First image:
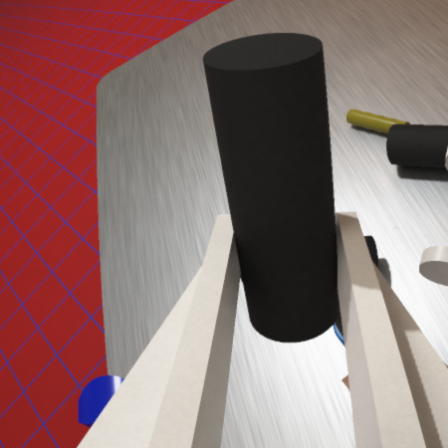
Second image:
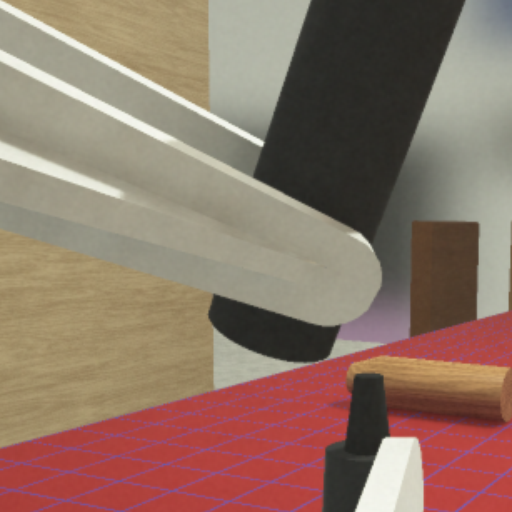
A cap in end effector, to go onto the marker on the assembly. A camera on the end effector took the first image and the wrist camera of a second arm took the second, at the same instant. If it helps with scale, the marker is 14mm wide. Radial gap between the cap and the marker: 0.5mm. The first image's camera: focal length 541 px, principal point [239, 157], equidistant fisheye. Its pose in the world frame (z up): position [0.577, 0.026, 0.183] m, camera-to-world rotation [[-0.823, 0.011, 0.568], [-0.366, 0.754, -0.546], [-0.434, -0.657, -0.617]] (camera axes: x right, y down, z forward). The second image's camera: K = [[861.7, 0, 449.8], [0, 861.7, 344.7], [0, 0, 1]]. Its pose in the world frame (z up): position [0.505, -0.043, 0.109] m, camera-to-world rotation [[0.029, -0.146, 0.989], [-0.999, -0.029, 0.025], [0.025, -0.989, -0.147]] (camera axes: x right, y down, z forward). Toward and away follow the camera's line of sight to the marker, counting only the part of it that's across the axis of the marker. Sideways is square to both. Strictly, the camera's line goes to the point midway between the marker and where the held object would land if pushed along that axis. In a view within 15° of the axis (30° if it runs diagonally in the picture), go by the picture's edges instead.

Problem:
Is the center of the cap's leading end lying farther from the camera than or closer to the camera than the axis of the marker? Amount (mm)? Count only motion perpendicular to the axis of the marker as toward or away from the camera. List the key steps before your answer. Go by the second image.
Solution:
The second image: bottom at [270, 333], marker at [368, 375]
The first image: bottom at [294, 310], marker at [329, 264]
Let g be the gap along the axis, d the offset away from the second image's camera, and s the offset to the right in the second image
s ≈ -14.3 mm
In the second image it looks 6.1 mm out along the axis: 0.98 g + 0.18 d + 0.01 s = 6.1
In the first image it looks -11.1 mm across the axis (right is positive): -0.84 d + 0.55 s = -11.1
Solving: g = 5.7 mm, d = 3.9 mm
So: farther, 3.9 mm
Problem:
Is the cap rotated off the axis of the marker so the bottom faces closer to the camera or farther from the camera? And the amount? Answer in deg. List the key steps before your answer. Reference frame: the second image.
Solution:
If it were straight, the cap would be seen about 82° from end-on
It's seen about 69° from end-on
Its rear end leans 82 - 69 = 13° closer to the camera, so its bottom points farther from the camera
So: farther, 13 degrees
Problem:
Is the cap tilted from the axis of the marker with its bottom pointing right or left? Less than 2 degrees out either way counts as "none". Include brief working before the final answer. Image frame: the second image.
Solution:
Bottom at [270, 333]
30 mm back along its center line: [339, 139]
If it were straight, that would be at [269, 123]
The difference has a component of 70.9 px right
At about 7.29 px/mm, that's 70.9 / 7.29 = 9.7 mm
Its rear end leans asin(9.7 / 30) = 19° that way, so its bottom points left
So: left
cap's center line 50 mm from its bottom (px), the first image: [265, 77]
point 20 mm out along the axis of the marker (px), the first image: [297, 211]
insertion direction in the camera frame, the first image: [0.43, 0.66, 0.62]
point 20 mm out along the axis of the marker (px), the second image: [370, 237]
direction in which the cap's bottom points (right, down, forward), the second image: [-0.38, 0.88, 0.30]
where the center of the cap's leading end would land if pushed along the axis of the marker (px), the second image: [270, 370]
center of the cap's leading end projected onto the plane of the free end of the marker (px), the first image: [303, 322]
